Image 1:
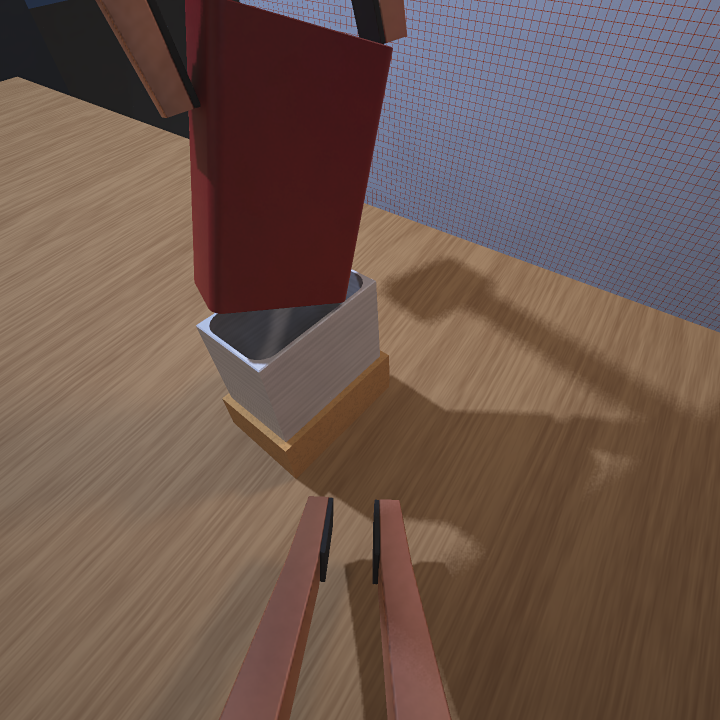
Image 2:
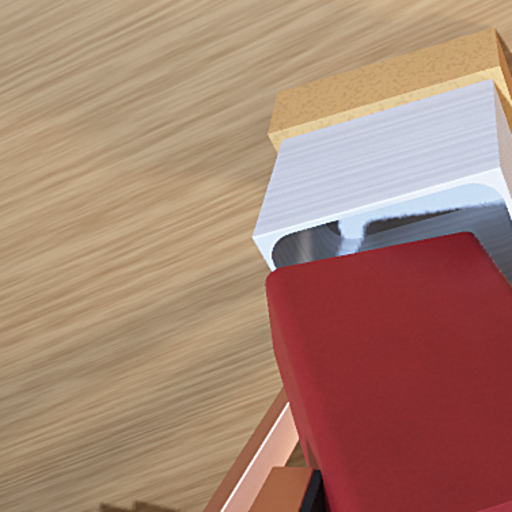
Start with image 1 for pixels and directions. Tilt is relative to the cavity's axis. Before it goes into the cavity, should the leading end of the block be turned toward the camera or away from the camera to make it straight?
away
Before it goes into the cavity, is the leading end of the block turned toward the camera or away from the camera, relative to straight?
toward
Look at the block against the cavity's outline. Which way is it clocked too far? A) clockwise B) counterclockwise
A
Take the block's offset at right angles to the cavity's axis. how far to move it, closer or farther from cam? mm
farther, 3 mm
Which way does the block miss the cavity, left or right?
left
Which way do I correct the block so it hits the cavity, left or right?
right
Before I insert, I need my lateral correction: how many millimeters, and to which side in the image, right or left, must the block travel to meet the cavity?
4 mm, right
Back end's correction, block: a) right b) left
b
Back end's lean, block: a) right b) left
a
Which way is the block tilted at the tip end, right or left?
Left
